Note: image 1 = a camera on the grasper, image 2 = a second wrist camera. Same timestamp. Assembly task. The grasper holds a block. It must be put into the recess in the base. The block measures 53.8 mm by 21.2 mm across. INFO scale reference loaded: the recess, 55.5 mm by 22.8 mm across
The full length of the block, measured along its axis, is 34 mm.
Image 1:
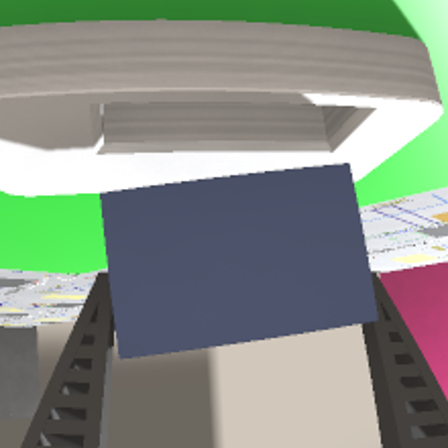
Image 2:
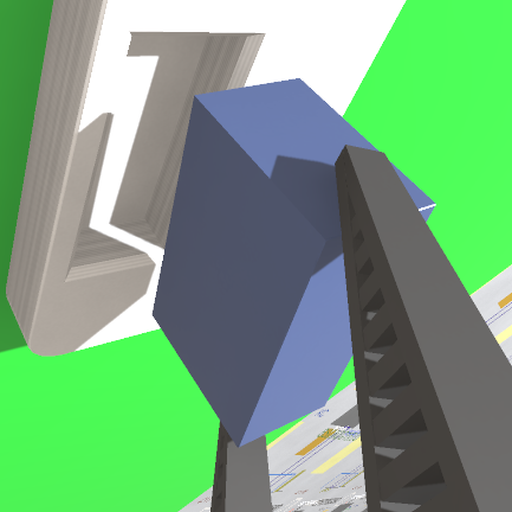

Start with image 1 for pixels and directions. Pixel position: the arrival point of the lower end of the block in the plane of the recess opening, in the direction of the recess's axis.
[220, 143]
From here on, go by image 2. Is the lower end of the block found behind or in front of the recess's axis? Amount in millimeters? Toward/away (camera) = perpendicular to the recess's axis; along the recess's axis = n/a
6 mm behind
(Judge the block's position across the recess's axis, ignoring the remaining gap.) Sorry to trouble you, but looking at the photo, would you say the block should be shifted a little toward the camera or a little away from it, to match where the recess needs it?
toward
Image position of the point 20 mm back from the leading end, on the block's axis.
[276, 280]
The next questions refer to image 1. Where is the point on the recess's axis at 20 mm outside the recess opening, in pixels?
[237, 217]
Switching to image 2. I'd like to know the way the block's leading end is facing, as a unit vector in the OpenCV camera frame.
[-0.51, -0.67, 0.53]
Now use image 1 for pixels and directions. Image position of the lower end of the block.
[224, 189]
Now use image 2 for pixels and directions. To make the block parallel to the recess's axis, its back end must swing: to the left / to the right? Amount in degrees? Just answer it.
3 degrees left
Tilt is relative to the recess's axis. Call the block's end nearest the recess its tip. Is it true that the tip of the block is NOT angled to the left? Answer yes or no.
no
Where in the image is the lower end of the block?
[217, 207]
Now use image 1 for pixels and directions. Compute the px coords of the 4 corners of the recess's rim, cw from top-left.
[100, 108], [365, 111], [328, 149], [103, 151]
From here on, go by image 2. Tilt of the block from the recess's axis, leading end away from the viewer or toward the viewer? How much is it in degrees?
3 degrees away
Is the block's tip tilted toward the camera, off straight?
No.
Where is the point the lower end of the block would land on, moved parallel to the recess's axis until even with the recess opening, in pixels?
[190, 168]
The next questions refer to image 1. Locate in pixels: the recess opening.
[229, 129]
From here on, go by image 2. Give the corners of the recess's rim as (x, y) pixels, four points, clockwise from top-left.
[137, 42], [252, 43], [167, 256], [74, 274]
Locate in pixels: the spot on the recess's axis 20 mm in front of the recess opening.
[204, 244]
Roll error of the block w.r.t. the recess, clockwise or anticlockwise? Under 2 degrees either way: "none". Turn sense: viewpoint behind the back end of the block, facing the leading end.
anticlockwise
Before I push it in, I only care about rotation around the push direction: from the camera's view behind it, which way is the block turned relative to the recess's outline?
Counterclockwise
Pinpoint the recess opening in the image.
[155, 169]
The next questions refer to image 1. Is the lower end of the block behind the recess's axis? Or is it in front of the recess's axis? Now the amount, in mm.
8 mm behind
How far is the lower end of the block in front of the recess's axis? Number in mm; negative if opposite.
-8
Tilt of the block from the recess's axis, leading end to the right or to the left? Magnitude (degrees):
4 degrees left
